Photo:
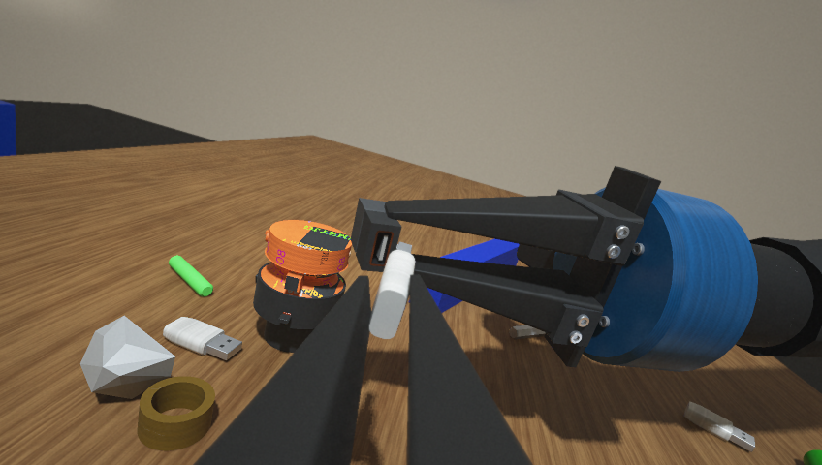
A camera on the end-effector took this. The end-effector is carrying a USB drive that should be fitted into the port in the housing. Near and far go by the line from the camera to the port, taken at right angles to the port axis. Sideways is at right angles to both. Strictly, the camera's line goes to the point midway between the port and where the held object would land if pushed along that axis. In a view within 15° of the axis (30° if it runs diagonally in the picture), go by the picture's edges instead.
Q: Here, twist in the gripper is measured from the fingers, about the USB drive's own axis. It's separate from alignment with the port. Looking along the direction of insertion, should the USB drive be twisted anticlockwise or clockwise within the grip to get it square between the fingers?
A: anticlockwise
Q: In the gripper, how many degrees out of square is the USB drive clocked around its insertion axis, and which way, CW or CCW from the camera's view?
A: 18° CW
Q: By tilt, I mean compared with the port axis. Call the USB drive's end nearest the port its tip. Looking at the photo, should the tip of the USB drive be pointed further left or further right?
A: It should be pointed further left.
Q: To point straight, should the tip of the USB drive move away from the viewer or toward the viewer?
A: toward
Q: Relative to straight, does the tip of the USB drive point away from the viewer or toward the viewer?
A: away
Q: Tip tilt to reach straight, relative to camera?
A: 12° toward the camera.
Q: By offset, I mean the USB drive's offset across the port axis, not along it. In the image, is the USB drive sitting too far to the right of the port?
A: Yes
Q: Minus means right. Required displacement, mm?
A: 4.2 mm
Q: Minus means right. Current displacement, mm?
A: -4.2 mm
